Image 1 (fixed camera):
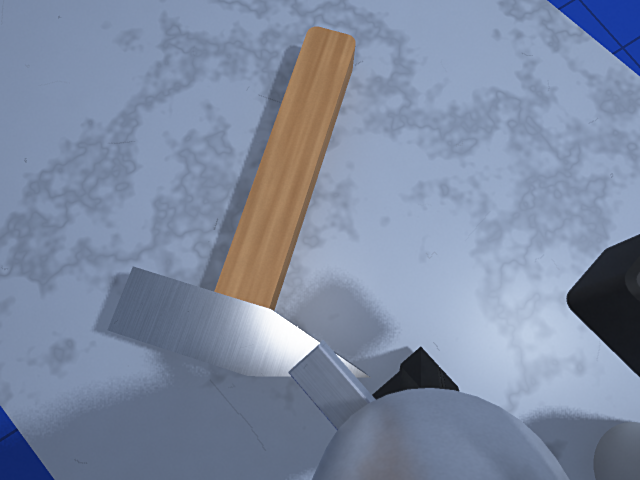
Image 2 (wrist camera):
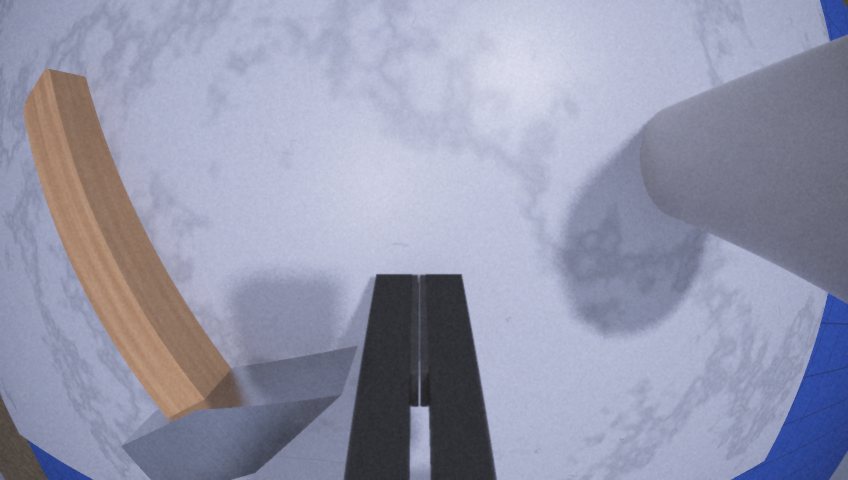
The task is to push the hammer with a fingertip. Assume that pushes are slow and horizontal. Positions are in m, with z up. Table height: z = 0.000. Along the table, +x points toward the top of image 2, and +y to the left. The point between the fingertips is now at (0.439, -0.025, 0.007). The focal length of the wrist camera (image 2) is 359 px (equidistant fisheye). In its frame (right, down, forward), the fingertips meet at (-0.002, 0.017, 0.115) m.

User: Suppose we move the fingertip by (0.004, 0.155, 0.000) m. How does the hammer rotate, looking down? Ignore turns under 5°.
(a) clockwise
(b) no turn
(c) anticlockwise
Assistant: c
